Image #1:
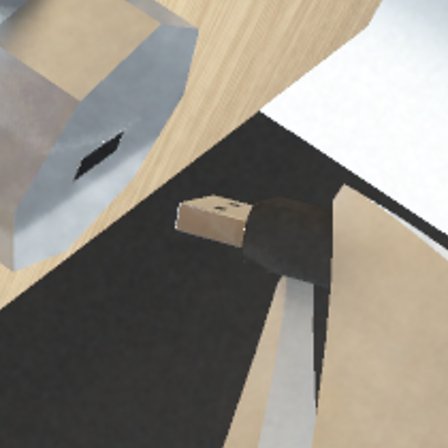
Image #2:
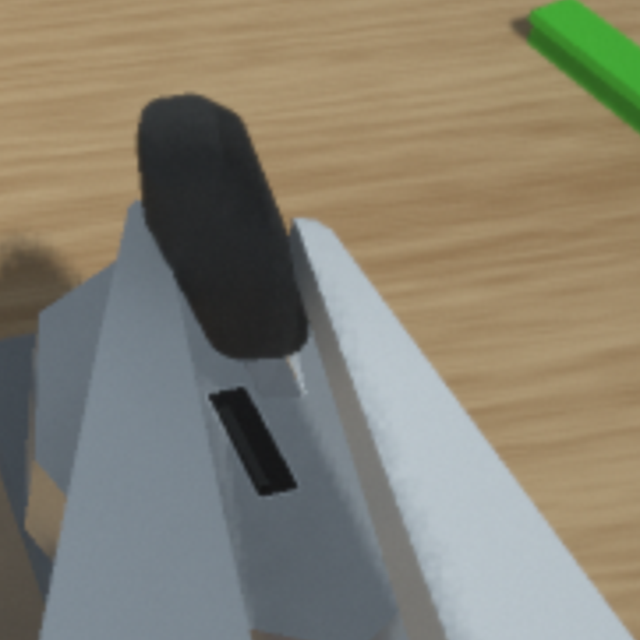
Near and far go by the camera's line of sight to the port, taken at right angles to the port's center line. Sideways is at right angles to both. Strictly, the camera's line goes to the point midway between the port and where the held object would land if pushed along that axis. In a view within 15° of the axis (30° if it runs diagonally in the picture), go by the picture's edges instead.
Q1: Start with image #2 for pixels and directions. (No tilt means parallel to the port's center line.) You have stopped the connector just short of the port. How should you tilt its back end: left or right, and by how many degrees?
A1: Right, 16°
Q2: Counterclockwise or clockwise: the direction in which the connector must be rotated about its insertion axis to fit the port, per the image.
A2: counterclockwise
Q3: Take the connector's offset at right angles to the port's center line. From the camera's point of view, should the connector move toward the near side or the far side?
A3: Toward the near side.
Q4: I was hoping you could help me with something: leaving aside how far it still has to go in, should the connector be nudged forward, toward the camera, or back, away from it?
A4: forward
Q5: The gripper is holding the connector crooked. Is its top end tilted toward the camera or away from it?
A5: toward
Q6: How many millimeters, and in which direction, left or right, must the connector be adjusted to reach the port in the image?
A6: 1.1 mm, right
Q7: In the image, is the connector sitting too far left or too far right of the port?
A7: Left
